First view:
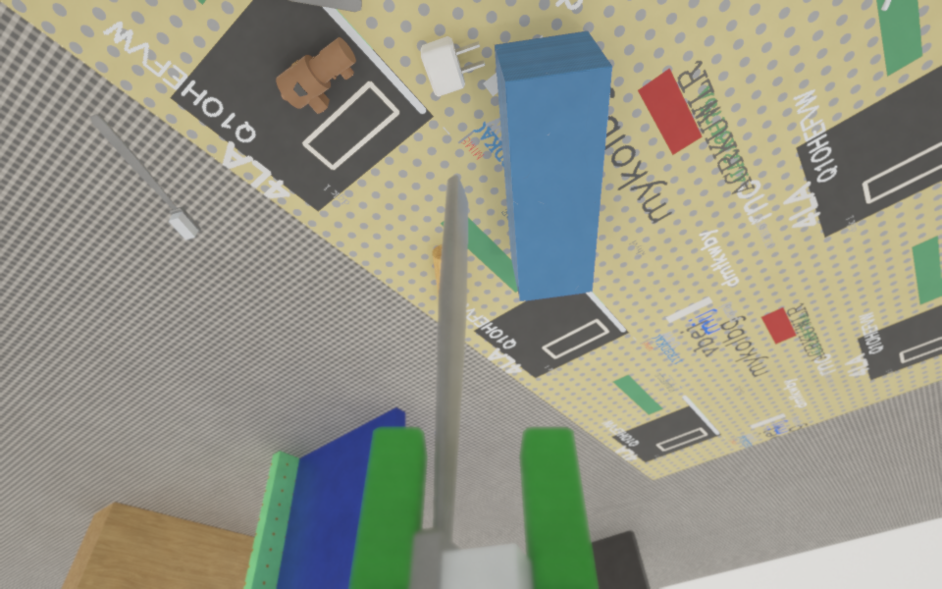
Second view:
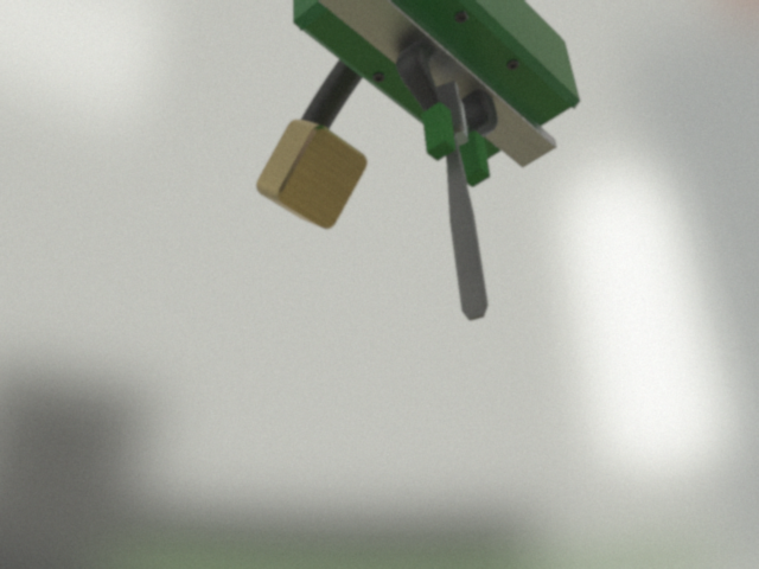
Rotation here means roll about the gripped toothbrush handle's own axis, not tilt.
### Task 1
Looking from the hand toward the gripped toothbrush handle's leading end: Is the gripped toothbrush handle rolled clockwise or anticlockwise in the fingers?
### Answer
Anticlockwise

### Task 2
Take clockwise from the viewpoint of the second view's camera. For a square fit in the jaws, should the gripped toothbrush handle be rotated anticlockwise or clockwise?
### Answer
Anticlockwise

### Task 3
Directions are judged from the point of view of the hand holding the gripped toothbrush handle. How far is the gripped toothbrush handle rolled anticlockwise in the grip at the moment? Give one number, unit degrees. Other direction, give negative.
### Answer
20

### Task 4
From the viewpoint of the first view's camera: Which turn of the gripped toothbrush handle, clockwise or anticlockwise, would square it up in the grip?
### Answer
Clockwise
